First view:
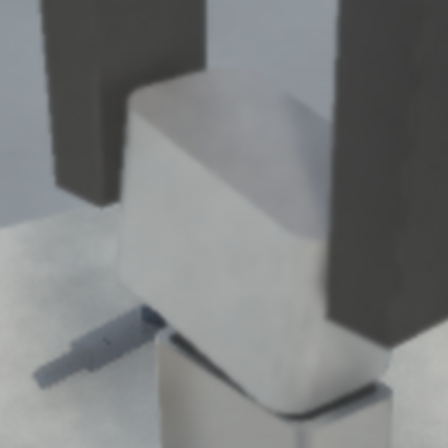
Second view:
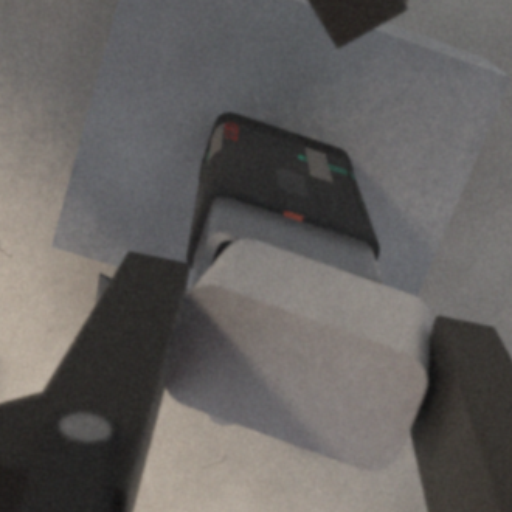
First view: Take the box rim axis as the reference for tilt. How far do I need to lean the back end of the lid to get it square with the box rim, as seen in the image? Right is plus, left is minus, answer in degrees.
-7°
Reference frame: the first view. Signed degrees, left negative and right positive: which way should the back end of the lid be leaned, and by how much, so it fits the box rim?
-7°
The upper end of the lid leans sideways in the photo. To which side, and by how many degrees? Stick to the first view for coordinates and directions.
Right, 7°
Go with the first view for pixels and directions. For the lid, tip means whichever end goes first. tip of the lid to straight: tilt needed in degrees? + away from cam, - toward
-10°
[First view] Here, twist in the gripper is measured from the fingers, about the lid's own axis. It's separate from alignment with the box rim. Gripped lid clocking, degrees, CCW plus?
-4°
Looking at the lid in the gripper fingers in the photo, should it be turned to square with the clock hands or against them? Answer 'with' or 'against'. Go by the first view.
against
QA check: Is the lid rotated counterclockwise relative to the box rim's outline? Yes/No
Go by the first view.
Yes
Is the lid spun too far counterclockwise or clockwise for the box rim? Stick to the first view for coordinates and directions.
Counterclockwise
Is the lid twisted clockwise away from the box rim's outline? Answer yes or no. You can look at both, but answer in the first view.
No
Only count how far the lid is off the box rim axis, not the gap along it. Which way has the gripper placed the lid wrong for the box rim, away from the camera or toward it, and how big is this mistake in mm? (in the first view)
Away from the camera, 4.6 mm.
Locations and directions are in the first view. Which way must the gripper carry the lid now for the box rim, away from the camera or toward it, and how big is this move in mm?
Toward the camera, 4.6 mm.
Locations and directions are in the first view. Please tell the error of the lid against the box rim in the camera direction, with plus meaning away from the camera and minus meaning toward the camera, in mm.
+4.6 mm
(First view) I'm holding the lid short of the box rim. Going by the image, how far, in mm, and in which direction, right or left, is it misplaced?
2.4 mm, left
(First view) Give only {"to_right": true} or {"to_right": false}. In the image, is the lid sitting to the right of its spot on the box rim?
{"to_right": false}
